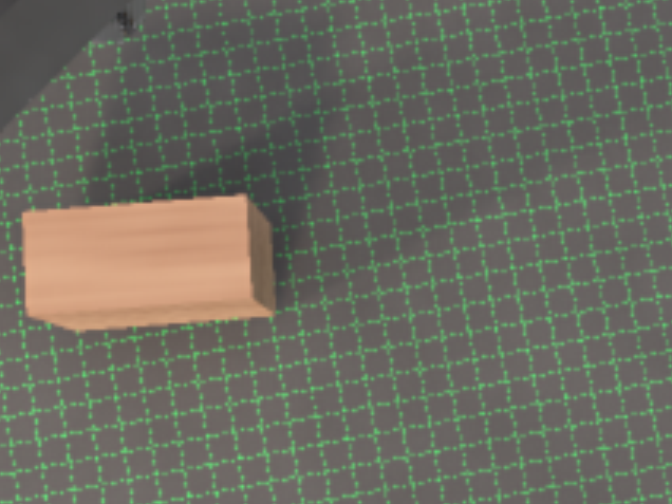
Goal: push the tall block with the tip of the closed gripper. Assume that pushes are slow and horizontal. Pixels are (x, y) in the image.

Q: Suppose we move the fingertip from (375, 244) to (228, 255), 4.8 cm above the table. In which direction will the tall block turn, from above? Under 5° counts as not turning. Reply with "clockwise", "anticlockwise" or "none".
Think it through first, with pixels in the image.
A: In the image, it goes mostly left.
The center of mass is at (156, 266). Projected to the push's height, it's at (147, 261).
The push's line passes through the center of mass.
Pushing left, through the center of mass, slides it with almost no turn.
Answer: none
